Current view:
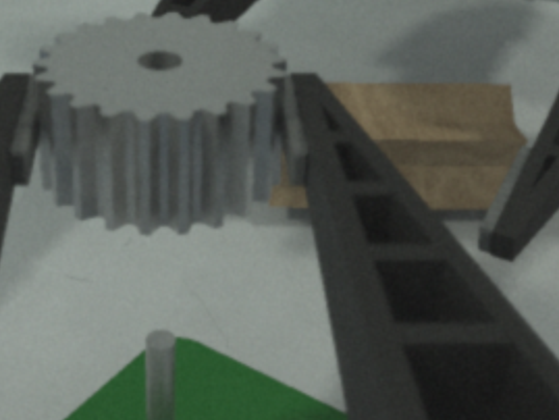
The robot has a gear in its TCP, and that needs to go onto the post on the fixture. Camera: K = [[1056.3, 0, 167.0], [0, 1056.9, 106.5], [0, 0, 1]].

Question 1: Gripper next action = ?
It's lined up and straight, so push it straight on.
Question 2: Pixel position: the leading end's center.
(160, 167)
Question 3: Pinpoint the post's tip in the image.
(160, 339)
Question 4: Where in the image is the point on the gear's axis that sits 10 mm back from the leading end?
(160, 108)
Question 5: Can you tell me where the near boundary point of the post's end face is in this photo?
(160, 349)
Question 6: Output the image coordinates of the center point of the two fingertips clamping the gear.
(160, 88)
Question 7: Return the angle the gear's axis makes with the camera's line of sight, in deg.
59
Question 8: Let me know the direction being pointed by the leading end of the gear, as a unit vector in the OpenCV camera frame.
[0.00, 0.89, 0.46]
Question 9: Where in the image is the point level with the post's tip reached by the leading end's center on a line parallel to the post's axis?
(160, 339)
